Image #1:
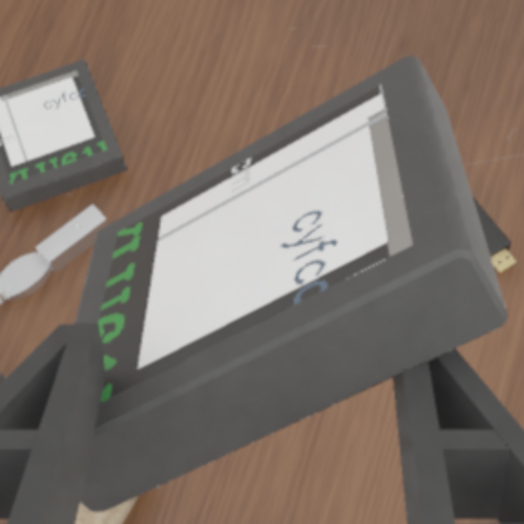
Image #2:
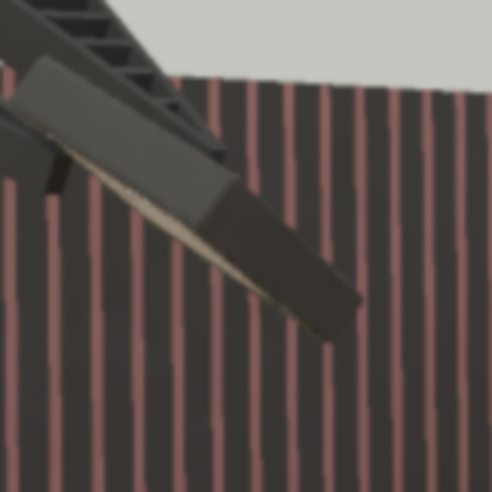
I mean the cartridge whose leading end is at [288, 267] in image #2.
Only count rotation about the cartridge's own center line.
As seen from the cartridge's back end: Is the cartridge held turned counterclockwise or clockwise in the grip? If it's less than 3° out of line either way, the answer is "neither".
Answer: counterclockwise

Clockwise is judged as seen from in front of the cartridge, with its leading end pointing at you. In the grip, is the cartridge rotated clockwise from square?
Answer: yes
